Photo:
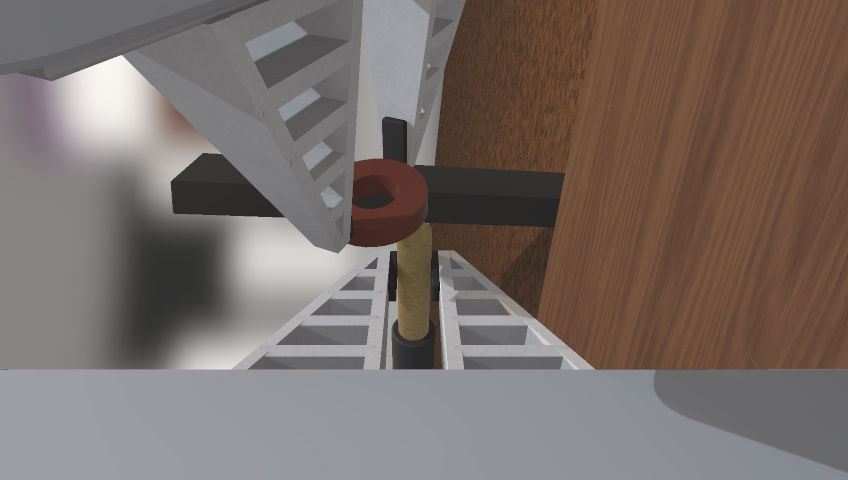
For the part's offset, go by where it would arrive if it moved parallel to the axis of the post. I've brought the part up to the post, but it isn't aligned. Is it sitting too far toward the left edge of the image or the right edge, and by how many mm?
The left edge, 10 mm
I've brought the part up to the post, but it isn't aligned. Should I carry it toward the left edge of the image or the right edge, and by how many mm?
The right edge, 10 mm
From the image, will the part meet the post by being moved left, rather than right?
No
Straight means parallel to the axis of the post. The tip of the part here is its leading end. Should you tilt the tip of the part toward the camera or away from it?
toward
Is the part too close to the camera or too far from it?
Too close
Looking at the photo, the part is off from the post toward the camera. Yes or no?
Yes
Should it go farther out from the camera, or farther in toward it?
Farther out from the camera, 5 mm.
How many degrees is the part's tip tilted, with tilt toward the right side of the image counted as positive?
3°
